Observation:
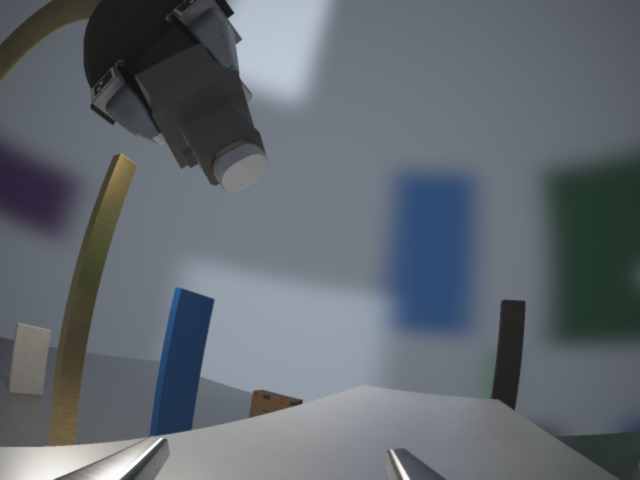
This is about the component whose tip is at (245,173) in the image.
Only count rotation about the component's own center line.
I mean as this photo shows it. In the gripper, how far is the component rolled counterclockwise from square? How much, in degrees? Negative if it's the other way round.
-18.6
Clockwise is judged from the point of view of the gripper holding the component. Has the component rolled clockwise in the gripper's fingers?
No
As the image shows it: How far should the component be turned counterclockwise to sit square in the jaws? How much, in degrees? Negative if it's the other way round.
18.6
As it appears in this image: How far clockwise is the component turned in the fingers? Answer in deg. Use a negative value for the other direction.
18.6
